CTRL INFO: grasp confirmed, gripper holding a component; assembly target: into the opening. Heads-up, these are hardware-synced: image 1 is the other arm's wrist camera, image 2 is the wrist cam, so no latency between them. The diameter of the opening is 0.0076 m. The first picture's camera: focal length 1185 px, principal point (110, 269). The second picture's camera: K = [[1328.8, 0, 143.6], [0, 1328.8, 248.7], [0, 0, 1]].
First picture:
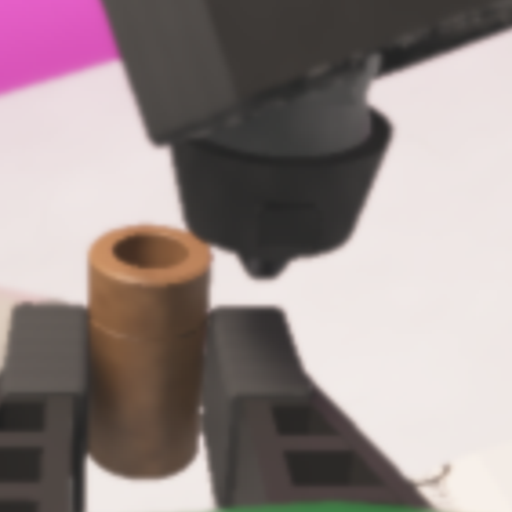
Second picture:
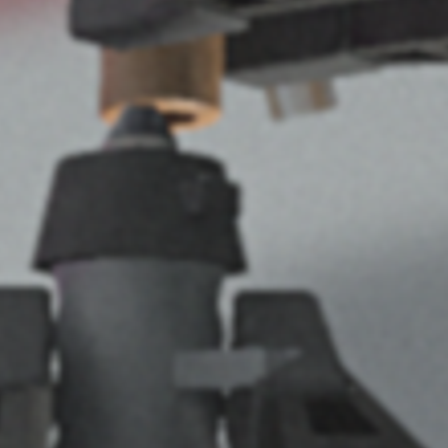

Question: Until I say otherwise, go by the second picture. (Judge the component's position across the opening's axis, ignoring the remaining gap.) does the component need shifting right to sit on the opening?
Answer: yes

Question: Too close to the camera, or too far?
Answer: Too close.

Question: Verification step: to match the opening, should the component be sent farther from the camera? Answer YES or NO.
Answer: YES
